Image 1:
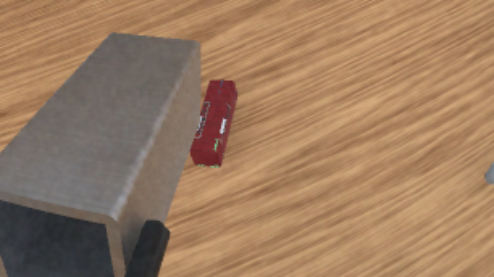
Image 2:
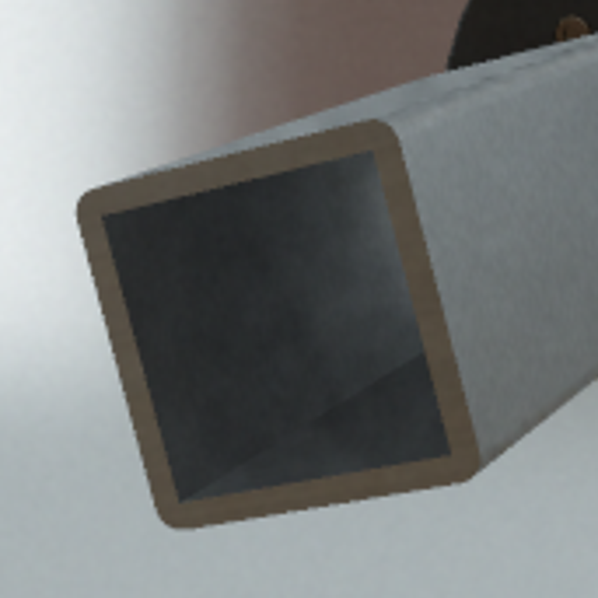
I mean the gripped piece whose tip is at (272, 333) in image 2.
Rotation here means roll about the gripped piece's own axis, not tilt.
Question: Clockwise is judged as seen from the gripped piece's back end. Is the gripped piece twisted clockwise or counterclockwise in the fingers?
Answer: clockwise
